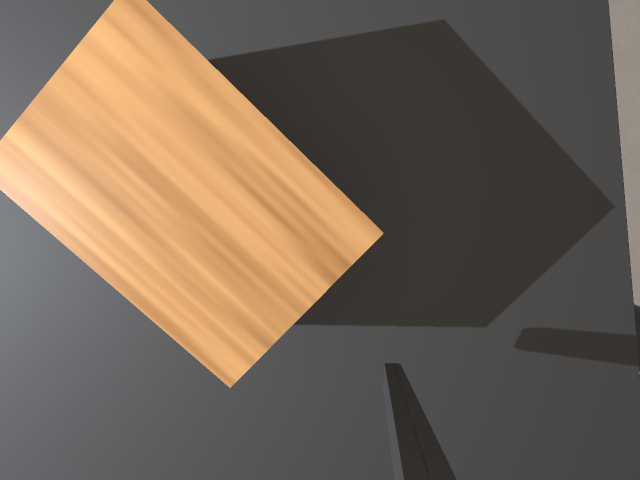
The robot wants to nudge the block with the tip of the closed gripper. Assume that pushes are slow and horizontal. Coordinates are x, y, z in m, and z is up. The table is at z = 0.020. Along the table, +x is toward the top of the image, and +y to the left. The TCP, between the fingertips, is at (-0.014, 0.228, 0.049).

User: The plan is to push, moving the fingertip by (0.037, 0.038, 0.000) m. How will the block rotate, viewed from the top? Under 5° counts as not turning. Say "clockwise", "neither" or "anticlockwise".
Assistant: neither

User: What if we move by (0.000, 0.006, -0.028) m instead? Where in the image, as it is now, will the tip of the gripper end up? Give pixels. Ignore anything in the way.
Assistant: (362, 336)
